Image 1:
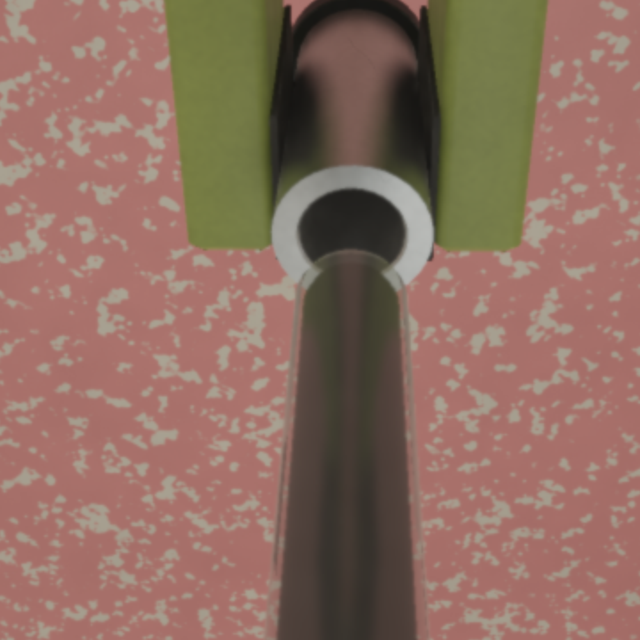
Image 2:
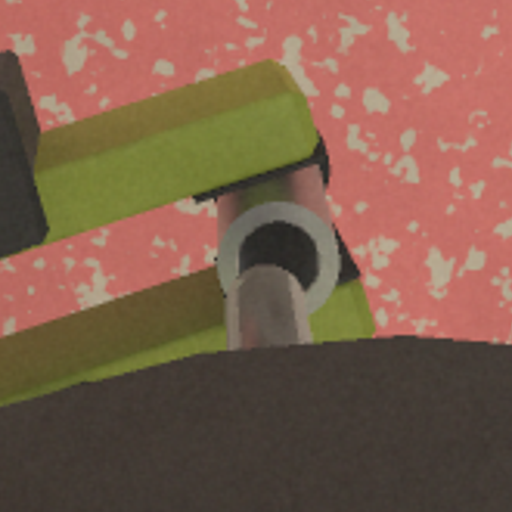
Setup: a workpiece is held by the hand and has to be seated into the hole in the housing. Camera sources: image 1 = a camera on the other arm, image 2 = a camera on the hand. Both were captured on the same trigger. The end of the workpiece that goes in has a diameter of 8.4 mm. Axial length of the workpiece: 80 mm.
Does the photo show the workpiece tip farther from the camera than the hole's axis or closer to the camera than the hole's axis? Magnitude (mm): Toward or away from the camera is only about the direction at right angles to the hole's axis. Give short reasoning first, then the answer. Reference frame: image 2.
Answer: Image 2: tip at (264, 301), hole at (278, 262)
Image 1: tip at (351, 291), hole at (352, 236)
Let g be the gap along the axis, d the offset away from image 2's camera, and s the offset to the right in image 2
s ≈ -1.9 mm
In image 2 it looks 3.7 mm out along the axis: 0.33 g + 0.95 d + 0.01 s = 3.7
In image 1 it looks 4.1 mm out along the axis: 0.54 g - 0.15 d + 0.83 s = 4.1
Solving: g = 10.6 mm, d = 0.2 mm
=> 0.2 mm farther
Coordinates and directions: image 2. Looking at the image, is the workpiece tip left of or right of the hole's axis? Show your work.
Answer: Tip at (264, 301), hole at (278, 262)
Gap along the axis ≈ 10.5 mm
Pushed straight in, it lands at (262, 267)
Its miss has a component of 16.7 px left
Scale that way ≈ 9.01 px/mm
Offset = 16.7 / 9.01 = 1.9 mm
=> Left
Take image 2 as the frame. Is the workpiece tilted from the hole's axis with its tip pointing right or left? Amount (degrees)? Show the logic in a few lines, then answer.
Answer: Tip at (264, 301)
10 mm back along its center line: (268, 337)
If it were straight, that would be at (267, 338)
The difference has a component of 1.0 px right
At about 10.22 px/mm, that's 1.0 / 10.22 = 0.1 mm
Its back end leans asin(0.1 / 10) = 1° that way, so its tip points left
=> 1° left
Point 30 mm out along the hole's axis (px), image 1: (344, 510)
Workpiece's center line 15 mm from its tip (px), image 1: (349, 435)
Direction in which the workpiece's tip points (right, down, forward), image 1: [0.01, -0.47, 0.88]
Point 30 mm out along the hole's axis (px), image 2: (290, 373)
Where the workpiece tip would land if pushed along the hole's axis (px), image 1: (353, 217)
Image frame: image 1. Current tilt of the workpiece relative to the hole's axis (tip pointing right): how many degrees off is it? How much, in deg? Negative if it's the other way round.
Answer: -1
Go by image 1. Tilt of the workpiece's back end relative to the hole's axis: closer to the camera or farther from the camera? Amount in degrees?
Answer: 1° farther
